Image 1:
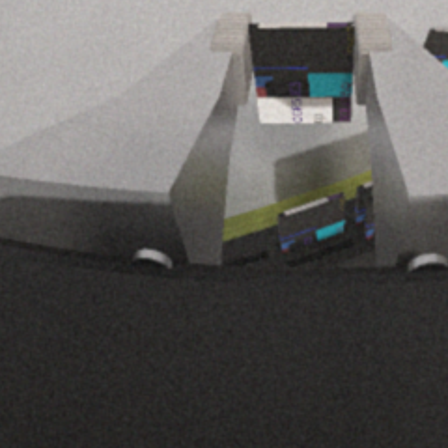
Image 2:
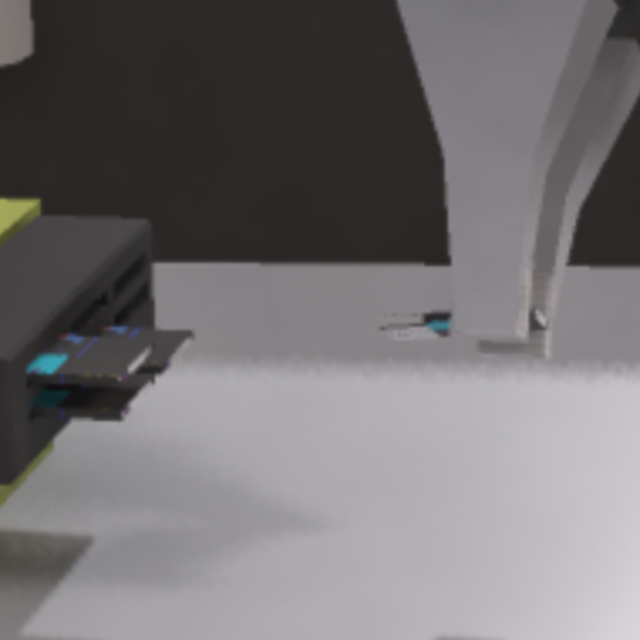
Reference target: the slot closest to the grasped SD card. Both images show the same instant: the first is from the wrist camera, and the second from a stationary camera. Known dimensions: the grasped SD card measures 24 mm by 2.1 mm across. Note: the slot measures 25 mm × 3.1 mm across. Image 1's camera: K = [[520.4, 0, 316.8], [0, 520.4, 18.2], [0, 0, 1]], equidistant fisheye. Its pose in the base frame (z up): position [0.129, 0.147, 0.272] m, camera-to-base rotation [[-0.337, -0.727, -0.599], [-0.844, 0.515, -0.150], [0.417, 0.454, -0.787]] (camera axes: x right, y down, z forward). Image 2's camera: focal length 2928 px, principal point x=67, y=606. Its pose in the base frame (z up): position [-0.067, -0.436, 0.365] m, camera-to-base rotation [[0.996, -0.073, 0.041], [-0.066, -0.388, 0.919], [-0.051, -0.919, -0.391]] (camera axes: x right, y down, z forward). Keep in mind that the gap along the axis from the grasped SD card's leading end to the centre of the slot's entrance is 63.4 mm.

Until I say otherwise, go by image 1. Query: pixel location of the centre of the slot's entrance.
x=320, y=253
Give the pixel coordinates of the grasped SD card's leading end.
x=305, y=120
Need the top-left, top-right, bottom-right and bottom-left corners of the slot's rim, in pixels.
x=285, y=261, x=350, y=237, x=354, y=244, x=289, y=268
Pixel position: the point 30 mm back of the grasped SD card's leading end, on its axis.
x=301, y=31
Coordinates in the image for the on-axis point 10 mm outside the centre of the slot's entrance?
x=321, y=236
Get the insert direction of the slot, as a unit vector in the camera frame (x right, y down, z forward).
[0.00, 0.87, 0.50]
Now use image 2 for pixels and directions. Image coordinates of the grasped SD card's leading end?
x=386, y=328
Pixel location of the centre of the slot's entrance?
x=90, y=315
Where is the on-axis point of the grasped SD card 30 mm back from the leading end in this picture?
x=530, y=318
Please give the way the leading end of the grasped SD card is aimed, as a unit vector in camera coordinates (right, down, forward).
[-0.96, 0.04, 0.28]
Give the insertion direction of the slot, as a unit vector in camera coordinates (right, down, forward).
[-0.95, -0.08, 0.30]
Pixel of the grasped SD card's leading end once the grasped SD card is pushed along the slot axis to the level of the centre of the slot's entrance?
x=96, y=314
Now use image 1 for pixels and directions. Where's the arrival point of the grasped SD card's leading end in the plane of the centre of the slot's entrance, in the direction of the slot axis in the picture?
x=308, y=254
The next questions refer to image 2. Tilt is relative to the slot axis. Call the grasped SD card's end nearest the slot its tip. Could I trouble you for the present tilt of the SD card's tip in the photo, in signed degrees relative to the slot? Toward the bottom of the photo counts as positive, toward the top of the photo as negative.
+6.8°
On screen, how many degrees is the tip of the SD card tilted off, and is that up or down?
6.8°, down
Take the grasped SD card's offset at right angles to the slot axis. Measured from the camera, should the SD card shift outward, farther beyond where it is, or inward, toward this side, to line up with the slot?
Inward
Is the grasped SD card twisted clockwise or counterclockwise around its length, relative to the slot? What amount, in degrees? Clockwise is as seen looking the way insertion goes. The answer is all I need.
Clockwise, 24.7 degrees
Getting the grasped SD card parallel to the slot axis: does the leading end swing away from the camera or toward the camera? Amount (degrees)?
Away, 1.8 degrees
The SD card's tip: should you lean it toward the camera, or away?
away
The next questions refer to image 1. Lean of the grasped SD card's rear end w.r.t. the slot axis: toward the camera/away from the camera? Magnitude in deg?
Toward, 6.9 degrees
